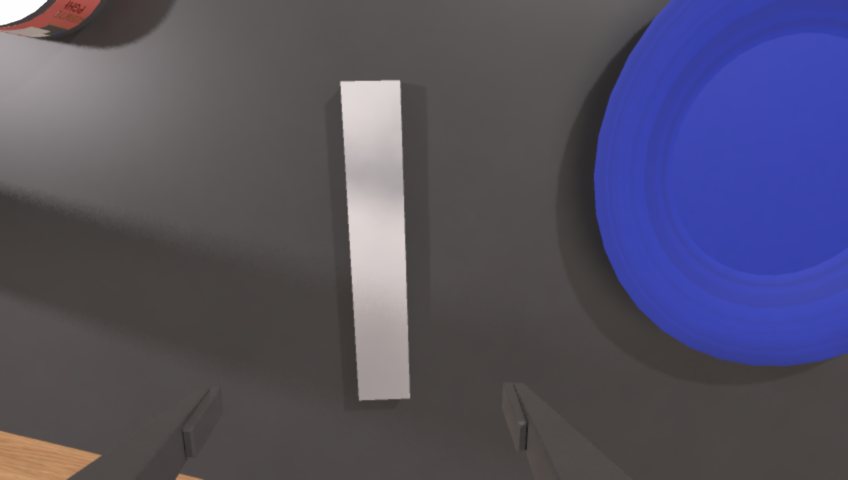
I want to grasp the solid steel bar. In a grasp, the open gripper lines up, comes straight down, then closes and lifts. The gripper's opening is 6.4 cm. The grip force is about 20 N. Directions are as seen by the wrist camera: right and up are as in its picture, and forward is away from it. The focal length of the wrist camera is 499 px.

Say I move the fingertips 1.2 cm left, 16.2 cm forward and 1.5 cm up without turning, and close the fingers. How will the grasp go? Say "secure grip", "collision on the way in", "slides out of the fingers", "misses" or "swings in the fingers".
secure grip

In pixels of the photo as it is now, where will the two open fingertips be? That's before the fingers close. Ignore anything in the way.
[319, 278] and [435, 277]

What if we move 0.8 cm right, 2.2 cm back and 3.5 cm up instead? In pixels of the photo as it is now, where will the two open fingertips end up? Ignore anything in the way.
[218, 245] and [564, 242]

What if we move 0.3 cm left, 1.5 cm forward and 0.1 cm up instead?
[233, 378] and [480, 374]
